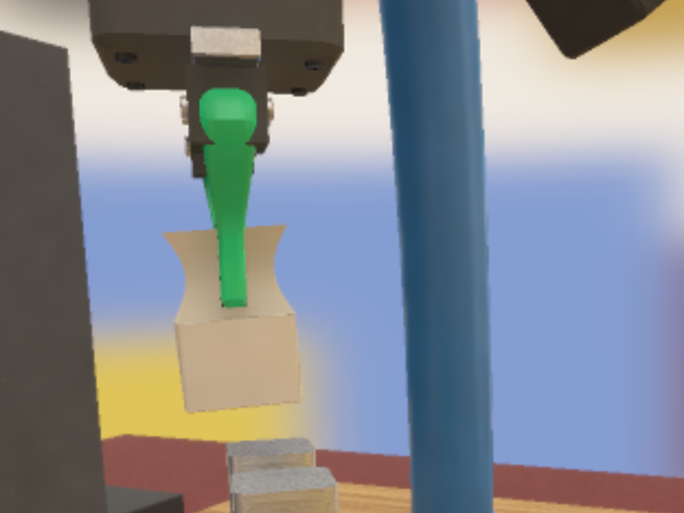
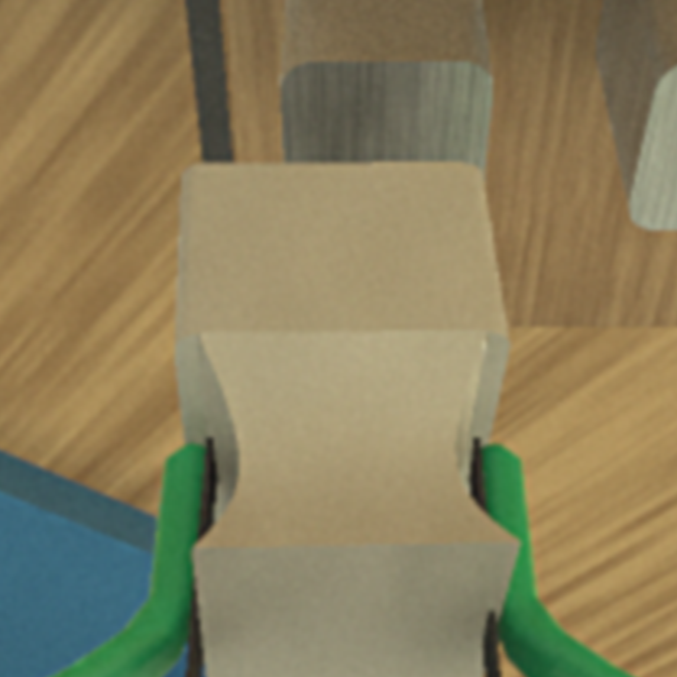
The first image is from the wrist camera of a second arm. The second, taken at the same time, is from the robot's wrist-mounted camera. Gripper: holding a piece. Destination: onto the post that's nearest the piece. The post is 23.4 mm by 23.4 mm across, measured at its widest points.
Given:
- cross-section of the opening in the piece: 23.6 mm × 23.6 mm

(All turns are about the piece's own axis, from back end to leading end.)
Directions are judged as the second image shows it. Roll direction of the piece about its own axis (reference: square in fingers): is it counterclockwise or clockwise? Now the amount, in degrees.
2° clockwise
